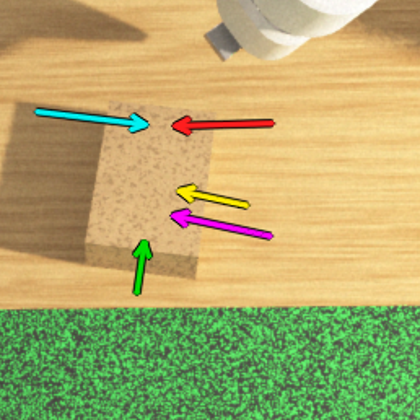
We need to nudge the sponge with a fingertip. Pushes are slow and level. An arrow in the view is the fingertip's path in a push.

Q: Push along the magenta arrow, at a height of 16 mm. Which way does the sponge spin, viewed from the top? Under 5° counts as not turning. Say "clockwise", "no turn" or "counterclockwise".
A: clockwise
